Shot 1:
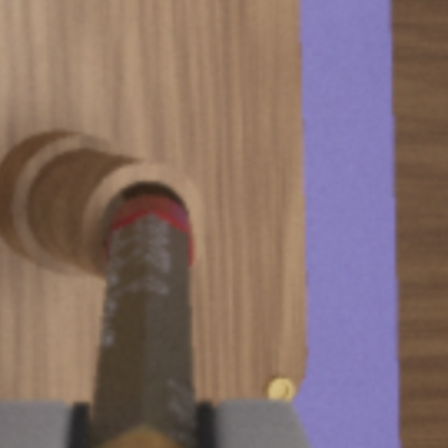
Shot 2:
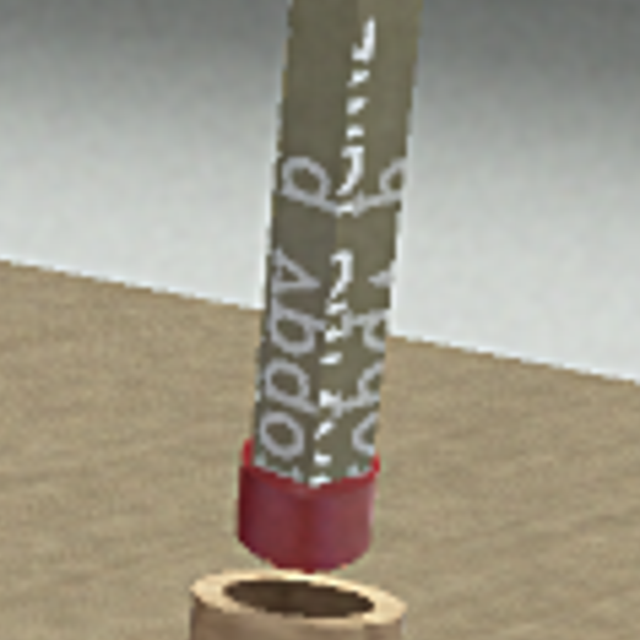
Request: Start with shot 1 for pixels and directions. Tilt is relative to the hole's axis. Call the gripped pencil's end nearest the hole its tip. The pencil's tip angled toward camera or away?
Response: away

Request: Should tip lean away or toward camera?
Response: toward

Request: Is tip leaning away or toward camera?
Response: away

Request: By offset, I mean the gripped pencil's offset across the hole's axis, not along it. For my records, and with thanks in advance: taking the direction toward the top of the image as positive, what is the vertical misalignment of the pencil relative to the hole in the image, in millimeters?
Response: -0.7 mm

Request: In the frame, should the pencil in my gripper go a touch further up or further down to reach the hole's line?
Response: up

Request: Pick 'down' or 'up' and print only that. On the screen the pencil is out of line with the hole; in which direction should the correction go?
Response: up

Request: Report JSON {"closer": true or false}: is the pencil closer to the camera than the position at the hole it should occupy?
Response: {"closer": true}

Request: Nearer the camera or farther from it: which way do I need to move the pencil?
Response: Farther from it.

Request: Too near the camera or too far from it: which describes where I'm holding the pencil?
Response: Too near the camera.

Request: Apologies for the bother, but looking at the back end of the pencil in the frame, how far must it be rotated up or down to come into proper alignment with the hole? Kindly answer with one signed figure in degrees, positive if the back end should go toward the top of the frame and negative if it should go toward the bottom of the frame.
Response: +15.8°

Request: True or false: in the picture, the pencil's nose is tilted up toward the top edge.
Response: True
